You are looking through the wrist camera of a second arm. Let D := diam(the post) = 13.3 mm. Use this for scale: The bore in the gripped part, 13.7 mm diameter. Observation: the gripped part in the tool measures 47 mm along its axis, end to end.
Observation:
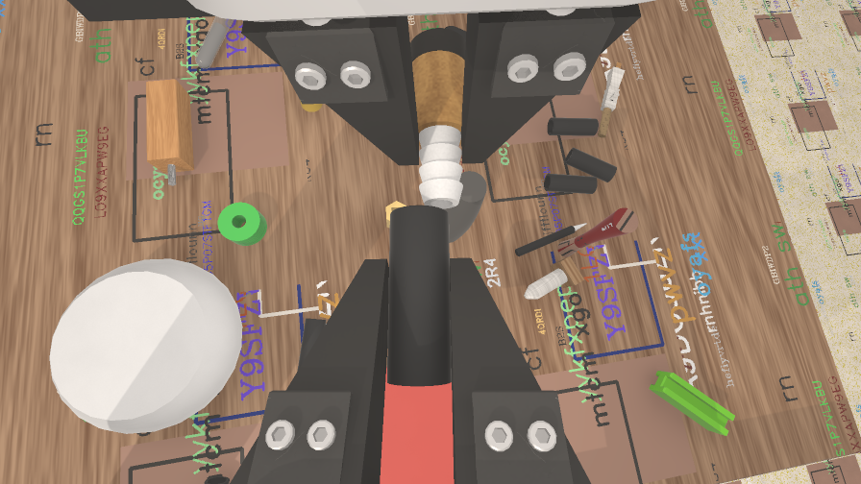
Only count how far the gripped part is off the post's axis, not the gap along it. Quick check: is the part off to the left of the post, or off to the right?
It's off to the left.
